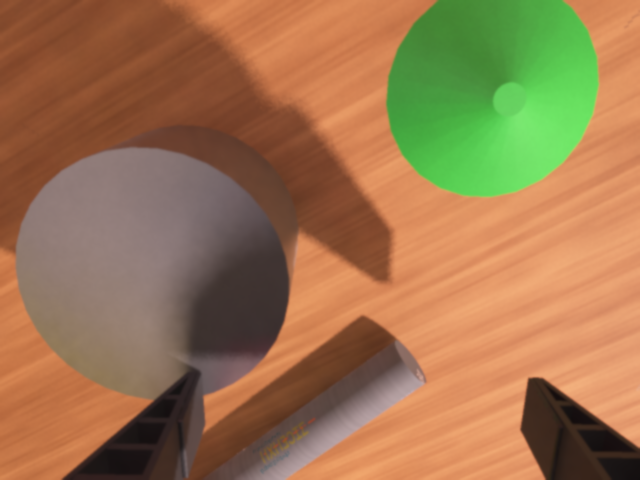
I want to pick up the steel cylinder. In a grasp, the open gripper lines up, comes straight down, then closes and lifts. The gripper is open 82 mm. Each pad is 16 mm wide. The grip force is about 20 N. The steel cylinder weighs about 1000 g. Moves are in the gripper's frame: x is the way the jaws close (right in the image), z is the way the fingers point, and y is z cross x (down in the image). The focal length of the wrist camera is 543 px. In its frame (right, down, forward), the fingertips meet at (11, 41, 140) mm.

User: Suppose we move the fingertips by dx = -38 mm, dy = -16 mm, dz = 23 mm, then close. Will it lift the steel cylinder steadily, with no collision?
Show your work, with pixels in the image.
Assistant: Open fingertips: (86, 302) and (369, 305)
Their height above the table: 17 mm
Way in: a finger hits the steel cylinder at (43, 336).
Answer: No.

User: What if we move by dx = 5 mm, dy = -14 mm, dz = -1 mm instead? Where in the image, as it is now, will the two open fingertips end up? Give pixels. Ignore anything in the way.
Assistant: (221, 355) and (554, 359)

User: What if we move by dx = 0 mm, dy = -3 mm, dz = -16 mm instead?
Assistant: (188, 431) and (549, 437)

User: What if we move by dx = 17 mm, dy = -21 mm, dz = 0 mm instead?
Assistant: (269, 326) and (606, 330)
